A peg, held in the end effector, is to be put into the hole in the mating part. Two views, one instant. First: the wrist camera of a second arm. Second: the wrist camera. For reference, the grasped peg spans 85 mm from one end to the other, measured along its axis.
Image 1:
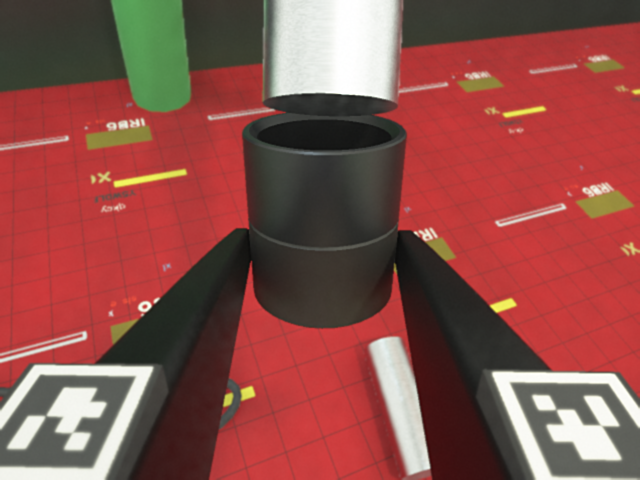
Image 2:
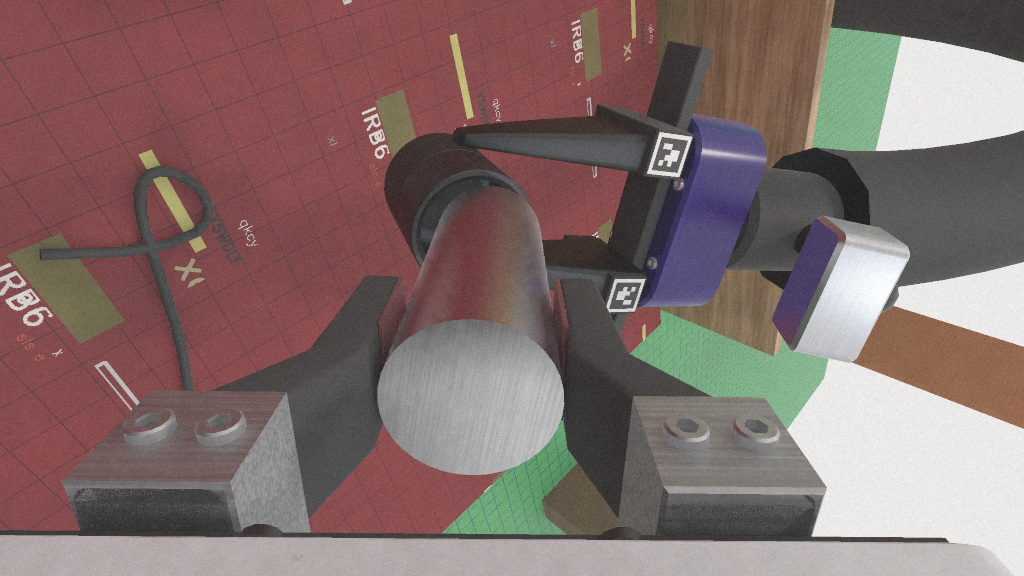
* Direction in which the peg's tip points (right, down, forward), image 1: [-0.03, 0.99, 0.10]
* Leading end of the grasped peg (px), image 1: [330, 106]
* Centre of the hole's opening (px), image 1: [324, 128]

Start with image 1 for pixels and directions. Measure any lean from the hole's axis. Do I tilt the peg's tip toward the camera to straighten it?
No.

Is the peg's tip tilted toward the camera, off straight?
Yes.

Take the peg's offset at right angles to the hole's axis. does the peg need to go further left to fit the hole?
yes

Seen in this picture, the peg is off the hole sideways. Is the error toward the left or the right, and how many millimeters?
Toward the right, 1.3 mm
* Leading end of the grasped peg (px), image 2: [489, 236]
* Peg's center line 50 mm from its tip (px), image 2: [481, 309]
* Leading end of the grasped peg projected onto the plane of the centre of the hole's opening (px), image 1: [329, 131]
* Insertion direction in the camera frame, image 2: [-0.36, -0.46, 0.81]
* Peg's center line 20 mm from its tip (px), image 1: [332, 15]

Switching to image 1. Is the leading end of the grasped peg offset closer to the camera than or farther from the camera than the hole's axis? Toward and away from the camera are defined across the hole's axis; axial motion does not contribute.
Closer

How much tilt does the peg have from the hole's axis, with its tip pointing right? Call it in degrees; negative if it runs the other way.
-1
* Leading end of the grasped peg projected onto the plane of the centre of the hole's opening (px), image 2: [483, 229]
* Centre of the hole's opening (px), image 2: [474, 232]
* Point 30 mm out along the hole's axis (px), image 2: [508, 275]

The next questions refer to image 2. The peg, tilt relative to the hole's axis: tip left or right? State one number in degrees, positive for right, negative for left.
21

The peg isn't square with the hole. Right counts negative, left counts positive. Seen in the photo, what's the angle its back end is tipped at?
21°
